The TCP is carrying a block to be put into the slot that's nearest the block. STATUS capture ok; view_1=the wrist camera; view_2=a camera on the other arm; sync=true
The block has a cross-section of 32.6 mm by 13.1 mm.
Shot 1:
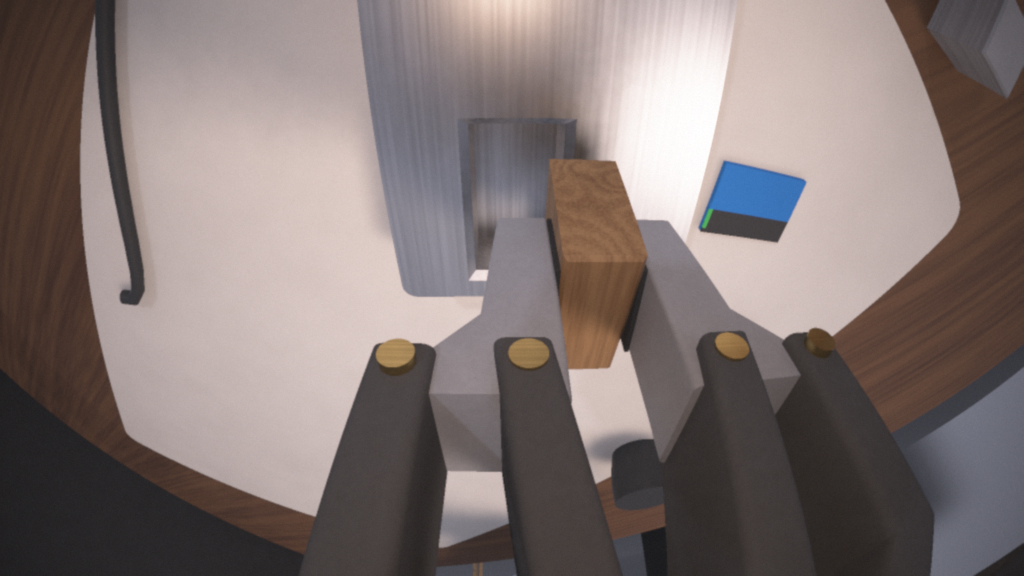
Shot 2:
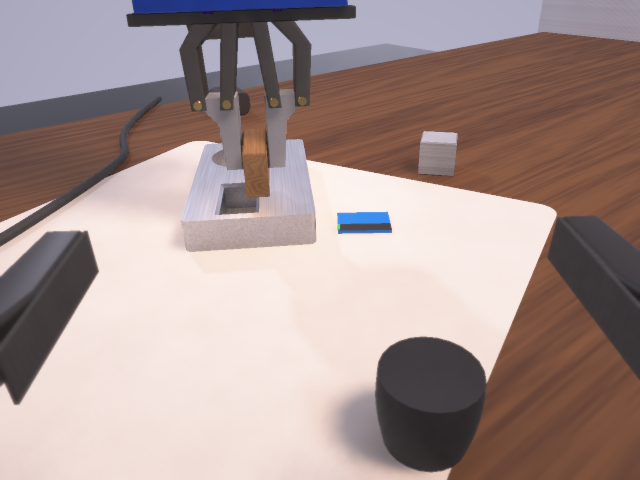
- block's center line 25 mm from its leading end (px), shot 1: (589, 312)
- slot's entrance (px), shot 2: (238, 197)
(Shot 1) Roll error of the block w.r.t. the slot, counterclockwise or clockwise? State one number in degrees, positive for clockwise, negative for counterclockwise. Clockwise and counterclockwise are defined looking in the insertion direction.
0
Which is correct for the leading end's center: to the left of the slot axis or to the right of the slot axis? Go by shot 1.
right
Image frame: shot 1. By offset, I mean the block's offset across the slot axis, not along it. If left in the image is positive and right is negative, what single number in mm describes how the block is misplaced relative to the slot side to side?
-12.5 mm
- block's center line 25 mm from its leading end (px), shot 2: (254, 145)
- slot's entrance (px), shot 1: (516, 208)
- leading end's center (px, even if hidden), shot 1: (574, 221)
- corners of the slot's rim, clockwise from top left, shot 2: (223, 184), (256, 183), (255, 211), (218, 213)
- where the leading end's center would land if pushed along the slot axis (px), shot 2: (259, 195)
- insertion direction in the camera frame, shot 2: [0.03, 0.87, 0.49]
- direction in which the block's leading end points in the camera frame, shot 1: [-0.01, -0.75, 0.66]
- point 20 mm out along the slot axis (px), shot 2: (235, 165)
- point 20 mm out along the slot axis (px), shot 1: (518, 261)
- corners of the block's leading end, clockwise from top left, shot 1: (552, 160), (611, 161), (591, 270), (543, 270)
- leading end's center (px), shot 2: (258, 183)
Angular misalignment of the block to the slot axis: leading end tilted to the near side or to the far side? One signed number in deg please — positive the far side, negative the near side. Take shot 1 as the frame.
-7
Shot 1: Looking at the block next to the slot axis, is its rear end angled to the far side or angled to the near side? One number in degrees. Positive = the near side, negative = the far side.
-7
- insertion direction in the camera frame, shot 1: [-0.01, -0.67, 0.75]
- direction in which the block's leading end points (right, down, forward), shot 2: [0.01, 0.80, 0.60]
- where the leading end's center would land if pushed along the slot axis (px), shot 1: (570, 203)
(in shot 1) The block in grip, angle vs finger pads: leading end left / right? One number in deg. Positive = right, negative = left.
0
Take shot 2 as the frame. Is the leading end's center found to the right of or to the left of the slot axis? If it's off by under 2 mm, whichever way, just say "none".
right
